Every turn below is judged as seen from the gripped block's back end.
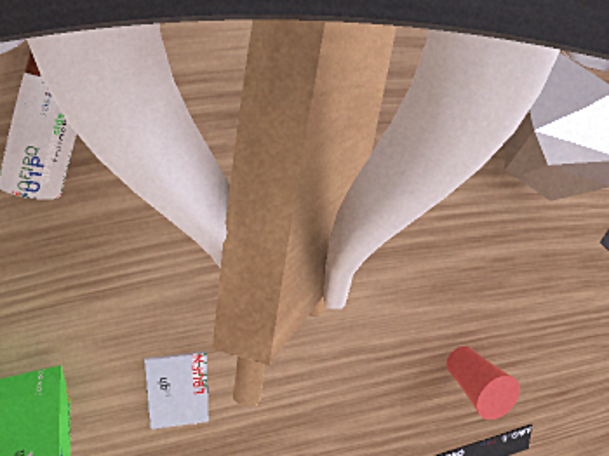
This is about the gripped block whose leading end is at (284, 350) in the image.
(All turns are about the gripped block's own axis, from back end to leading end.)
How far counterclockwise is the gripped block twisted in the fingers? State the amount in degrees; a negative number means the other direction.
-18
